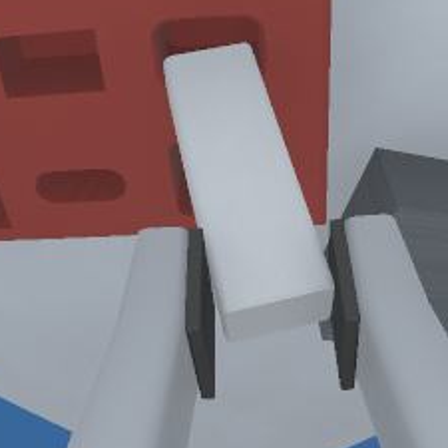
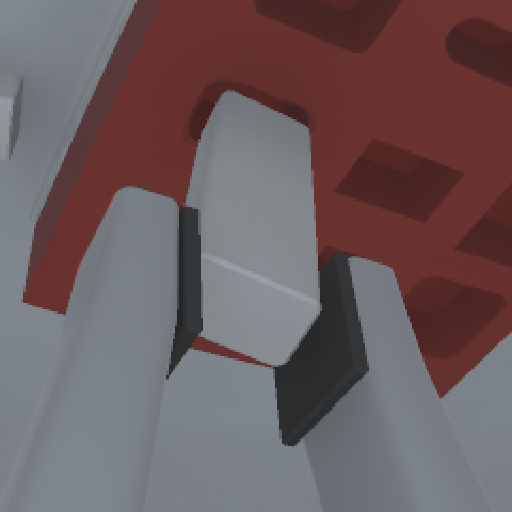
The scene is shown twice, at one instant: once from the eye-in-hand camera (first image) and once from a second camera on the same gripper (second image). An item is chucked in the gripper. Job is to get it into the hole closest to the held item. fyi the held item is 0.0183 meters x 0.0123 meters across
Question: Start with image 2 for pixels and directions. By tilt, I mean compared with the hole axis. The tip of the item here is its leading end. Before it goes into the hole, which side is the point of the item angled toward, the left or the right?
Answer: It's angled toward the right.
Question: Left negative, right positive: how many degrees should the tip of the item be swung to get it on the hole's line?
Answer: -4°
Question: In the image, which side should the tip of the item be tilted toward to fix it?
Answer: Left
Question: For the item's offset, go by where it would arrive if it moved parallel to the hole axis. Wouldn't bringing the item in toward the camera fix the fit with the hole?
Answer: No
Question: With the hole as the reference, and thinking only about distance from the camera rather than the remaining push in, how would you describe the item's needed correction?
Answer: Further from the camera
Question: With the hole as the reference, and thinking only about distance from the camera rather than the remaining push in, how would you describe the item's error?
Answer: Closer to the camera than the target
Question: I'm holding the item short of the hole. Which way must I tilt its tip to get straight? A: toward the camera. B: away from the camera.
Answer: A
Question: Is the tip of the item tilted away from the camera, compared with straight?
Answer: Yes
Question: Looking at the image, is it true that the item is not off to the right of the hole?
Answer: No
